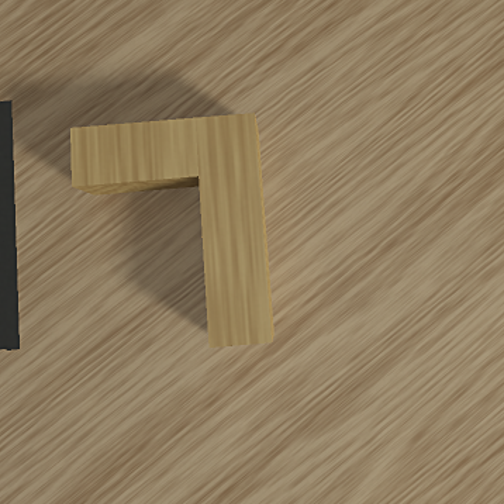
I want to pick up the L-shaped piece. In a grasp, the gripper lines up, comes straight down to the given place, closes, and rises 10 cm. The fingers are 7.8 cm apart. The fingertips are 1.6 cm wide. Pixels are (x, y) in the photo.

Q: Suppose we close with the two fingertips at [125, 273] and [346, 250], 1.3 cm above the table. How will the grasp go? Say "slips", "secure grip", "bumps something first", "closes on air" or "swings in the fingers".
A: secure grip
